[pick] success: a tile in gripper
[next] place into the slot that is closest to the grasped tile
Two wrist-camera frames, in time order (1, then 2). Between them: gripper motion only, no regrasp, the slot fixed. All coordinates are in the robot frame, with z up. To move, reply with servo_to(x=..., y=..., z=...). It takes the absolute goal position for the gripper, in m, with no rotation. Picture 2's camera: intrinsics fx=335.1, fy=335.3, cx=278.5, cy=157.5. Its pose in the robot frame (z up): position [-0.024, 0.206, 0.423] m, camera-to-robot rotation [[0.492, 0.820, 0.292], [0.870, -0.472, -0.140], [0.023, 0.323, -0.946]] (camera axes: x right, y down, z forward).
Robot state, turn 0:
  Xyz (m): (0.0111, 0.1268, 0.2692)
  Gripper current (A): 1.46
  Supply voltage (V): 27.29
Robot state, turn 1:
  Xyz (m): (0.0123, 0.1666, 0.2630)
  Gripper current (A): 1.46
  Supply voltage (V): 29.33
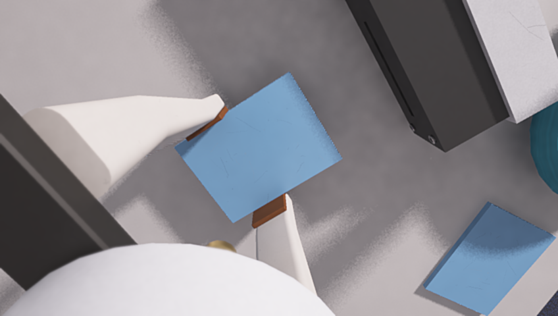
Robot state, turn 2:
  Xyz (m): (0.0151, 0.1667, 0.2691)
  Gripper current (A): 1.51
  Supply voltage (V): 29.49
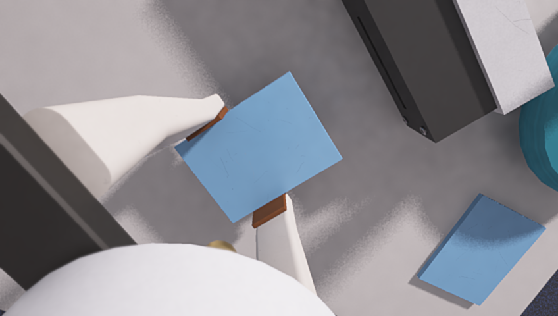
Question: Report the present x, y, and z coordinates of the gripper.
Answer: (0.0151, 0.1667, 0.2691)
